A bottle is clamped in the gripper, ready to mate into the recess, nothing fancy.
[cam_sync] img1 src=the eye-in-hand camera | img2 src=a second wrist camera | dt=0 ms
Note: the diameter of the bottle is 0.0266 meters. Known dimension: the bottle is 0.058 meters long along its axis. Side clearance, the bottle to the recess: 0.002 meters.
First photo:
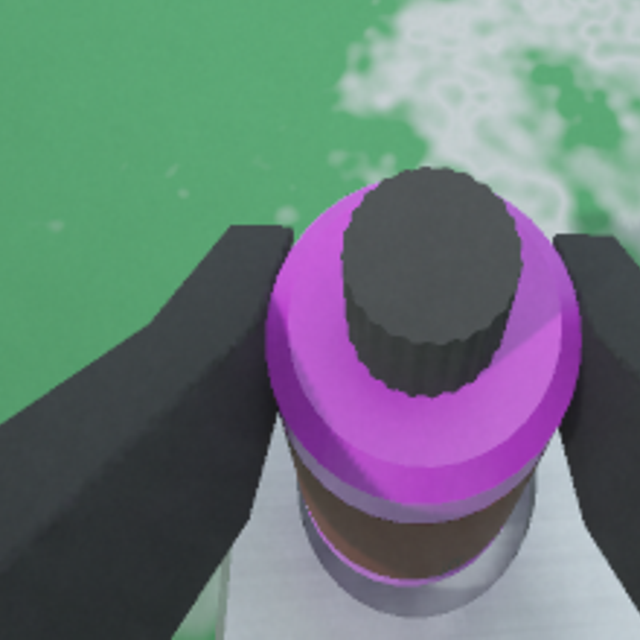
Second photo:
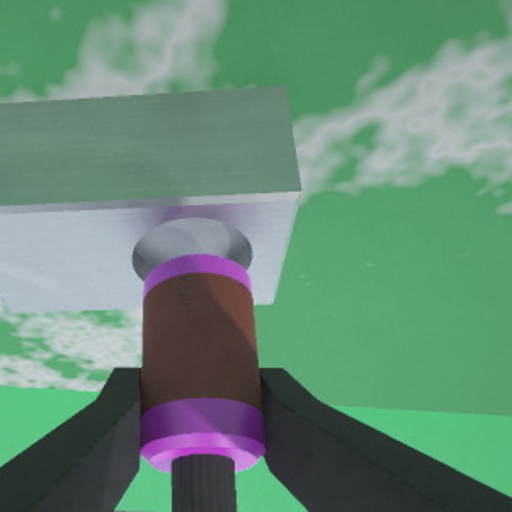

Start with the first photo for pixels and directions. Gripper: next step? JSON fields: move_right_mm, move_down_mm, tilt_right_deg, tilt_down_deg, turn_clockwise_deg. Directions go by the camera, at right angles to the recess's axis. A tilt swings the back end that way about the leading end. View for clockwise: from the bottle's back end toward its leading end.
{"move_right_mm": 1.1, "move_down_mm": -0.1, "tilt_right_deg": 0, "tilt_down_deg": 0, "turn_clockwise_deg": 0}
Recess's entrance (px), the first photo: (418,466)
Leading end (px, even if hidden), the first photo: (410,452)
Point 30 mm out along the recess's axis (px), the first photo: (427,394)
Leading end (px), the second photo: (196,282)
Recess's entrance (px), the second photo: (191,260)
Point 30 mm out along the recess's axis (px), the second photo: (194,365)
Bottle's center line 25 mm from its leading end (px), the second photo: (199,372)
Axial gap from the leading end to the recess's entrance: 6.8 mm
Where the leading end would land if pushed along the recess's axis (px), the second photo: (195,260)
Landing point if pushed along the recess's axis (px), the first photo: (409,466)
